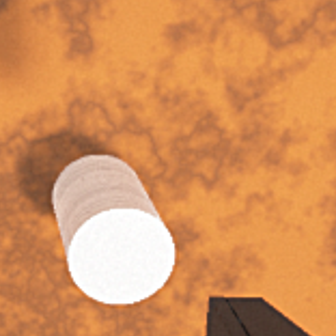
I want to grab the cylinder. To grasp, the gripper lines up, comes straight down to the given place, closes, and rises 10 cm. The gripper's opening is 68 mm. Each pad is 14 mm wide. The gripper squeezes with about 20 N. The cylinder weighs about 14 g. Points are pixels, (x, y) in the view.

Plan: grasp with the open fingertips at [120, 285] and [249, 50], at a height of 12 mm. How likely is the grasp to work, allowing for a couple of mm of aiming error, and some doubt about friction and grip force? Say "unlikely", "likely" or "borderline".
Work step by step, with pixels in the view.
Way in: clear.
The fingers overlap it by 22 mm from their tips.
They only catch its edge, so the first finger pushes it aside.
Answer: unlikely
